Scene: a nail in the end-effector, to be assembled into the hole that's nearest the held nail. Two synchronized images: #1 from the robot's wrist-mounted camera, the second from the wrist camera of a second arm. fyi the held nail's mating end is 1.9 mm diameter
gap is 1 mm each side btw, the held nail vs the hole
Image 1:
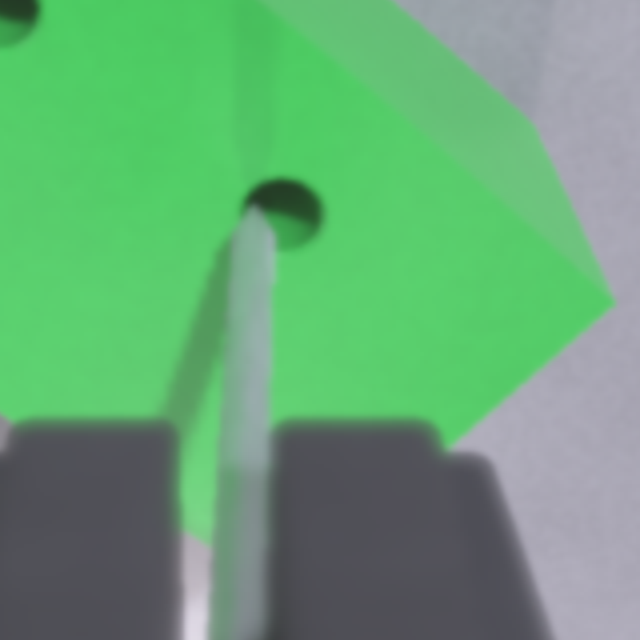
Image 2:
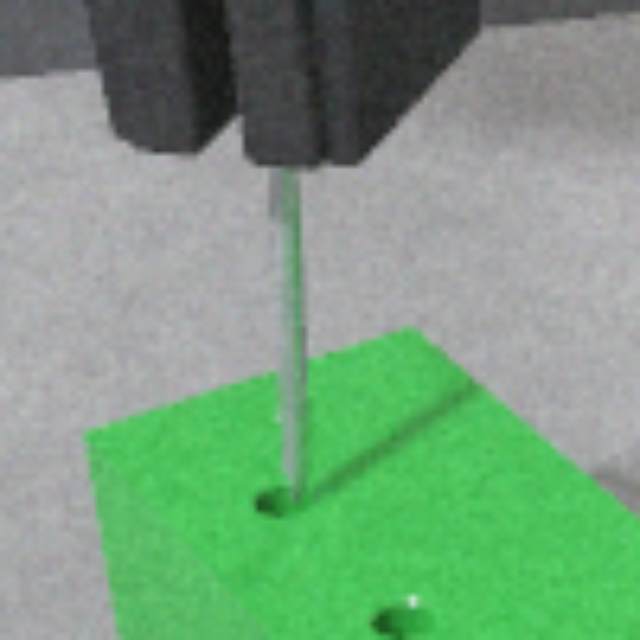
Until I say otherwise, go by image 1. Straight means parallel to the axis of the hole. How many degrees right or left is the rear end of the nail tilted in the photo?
2° left.

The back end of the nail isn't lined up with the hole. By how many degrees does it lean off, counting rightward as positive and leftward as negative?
-2°

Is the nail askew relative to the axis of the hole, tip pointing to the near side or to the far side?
near side

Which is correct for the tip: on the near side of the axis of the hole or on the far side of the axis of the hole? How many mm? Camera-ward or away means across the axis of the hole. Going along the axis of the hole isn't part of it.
near side, 0.7 mm
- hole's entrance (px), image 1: [281, 217]
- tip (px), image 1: [254, 207]
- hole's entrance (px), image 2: [284, 498]
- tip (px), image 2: [298, 504]
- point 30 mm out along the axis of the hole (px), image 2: [232, 85]
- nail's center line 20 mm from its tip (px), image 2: [285, 228]
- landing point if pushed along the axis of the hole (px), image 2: [299, 506]
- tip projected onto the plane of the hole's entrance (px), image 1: [254, 206]

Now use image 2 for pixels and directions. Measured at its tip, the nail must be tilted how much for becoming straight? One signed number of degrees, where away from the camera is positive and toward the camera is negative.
+3°
